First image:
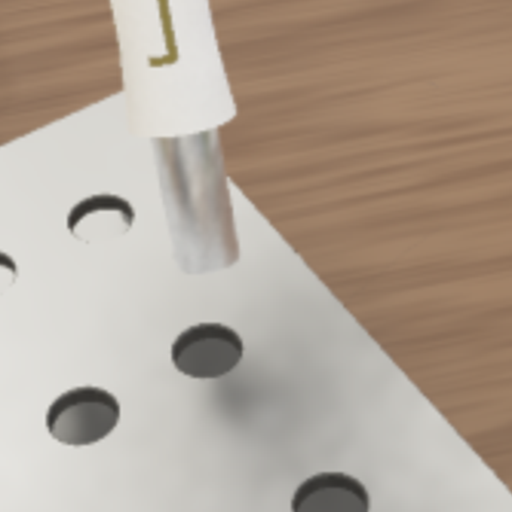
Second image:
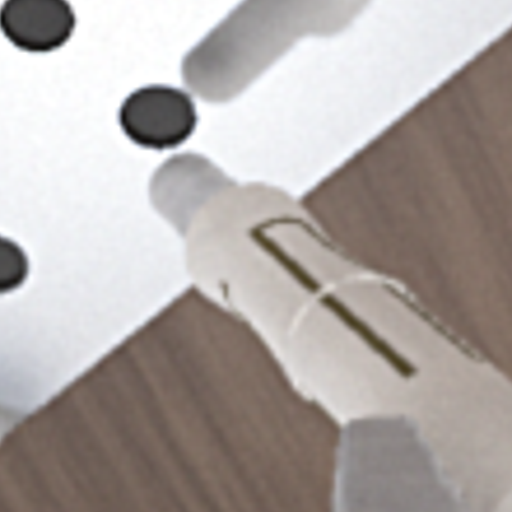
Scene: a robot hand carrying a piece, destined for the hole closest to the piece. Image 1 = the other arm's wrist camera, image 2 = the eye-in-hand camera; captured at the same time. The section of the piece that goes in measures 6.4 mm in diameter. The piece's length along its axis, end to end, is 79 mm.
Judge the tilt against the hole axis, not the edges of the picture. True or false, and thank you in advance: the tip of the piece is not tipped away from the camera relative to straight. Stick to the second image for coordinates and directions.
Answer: False
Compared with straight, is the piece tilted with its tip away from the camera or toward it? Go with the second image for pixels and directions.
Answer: It's tilted with its tip away from the camera.
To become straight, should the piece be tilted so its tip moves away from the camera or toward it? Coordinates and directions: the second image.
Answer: It should be tilted so its tip moves toward the camera.
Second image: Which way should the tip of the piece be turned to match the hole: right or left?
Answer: Right
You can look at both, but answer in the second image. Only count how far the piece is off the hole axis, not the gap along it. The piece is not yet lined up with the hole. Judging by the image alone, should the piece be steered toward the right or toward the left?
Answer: Toward the left
